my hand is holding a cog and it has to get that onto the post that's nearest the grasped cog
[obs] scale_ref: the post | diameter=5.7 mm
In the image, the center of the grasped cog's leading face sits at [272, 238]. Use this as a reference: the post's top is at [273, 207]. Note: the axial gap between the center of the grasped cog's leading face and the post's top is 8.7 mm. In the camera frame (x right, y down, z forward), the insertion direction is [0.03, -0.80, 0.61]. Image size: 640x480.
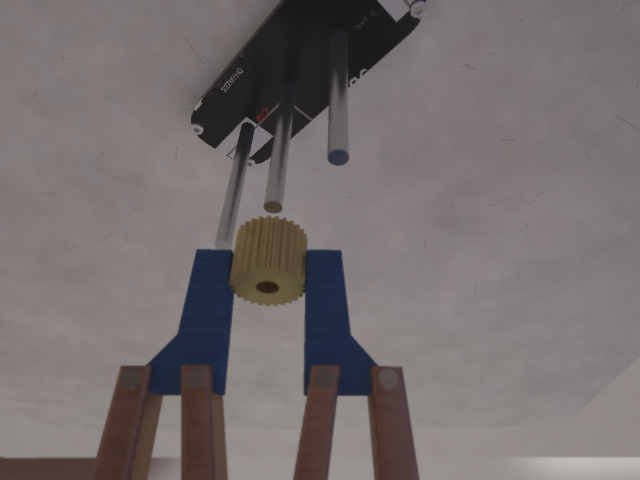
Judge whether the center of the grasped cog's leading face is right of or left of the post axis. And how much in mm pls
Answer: 1.0 mm right
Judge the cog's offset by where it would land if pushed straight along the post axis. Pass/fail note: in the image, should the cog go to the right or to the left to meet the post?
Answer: To the left
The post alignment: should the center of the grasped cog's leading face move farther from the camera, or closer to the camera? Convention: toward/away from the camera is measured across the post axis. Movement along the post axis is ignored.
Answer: Closer
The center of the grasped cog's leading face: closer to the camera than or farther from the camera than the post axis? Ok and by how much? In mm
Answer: 3.8 mm farther
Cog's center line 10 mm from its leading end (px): [269, 266]
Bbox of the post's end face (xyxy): [263, 201, 282, 213]
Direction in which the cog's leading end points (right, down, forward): [0.01, -0.79, 0.62]
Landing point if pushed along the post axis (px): [275, 216]
